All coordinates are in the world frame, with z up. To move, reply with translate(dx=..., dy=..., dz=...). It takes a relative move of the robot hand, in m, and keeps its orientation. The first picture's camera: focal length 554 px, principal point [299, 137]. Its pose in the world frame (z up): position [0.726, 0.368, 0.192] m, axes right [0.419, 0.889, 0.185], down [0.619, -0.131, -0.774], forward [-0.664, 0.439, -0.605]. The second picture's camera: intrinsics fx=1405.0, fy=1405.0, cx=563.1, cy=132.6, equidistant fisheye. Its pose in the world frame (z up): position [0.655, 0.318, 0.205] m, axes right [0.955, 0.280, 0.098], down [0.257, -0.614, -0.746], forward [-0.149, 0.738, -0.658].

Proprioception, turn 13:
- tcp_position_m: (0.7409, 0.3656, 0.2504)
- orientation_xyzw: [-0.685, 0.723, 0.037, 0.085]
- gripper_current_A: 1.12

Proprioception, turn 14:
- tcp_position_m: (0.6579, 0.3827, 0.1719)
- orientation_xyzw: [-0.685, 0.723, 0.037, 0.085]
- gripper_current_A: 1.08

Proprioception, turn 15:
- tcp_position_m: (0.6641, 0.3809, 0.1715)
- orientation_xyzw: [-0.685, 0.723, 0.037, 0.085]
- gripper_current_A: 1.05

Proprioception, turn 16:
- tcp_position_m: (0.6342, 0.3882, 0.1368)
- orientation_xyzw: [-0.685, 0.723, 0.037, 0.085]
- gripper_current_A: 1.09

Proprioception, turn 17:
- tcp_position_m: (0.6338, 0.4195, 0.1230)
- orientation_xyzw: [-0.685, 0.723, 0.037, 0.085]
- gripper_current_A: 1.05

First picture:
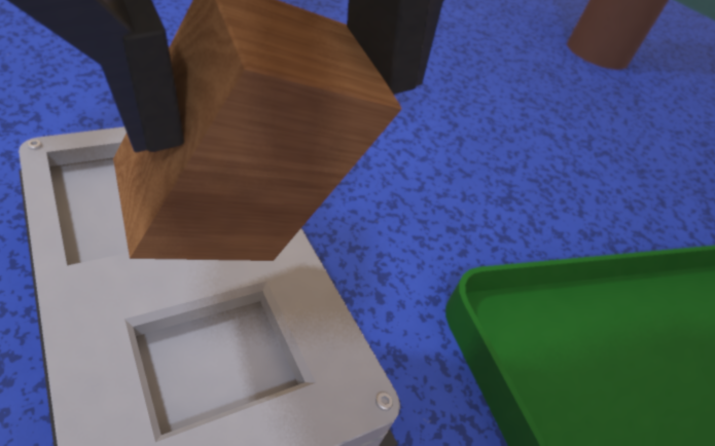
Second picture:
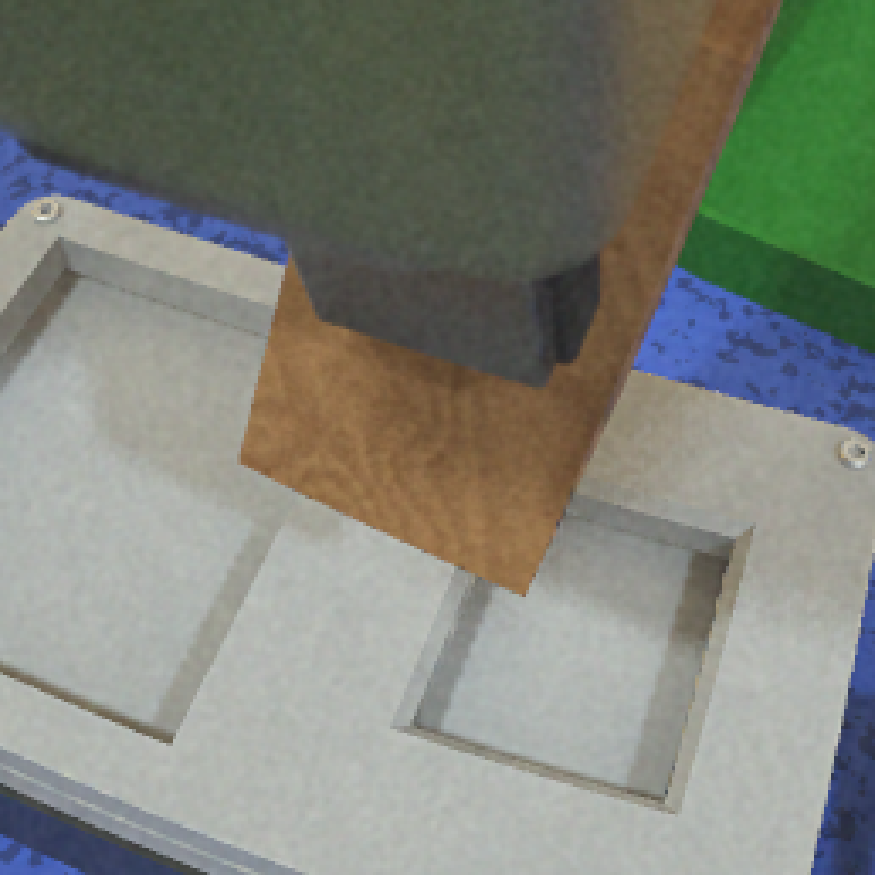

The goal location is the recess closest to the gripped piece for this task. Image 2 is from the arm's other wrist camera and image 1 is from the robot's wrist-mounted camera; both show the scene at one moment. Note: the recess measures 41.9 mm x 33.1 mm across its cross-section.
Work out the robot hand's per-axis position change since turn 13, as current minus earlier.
(-0.1071, 0.0539, -0.1274)
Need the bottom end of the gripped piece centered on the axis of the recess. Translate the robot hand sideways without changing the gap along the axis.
translate(dx=0.0189, dy=0.0048, dz=0.0000)
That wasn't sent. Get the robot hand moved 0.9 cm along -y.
translate(dx=0.0000, dy=-0.0090, dz=0.0000)
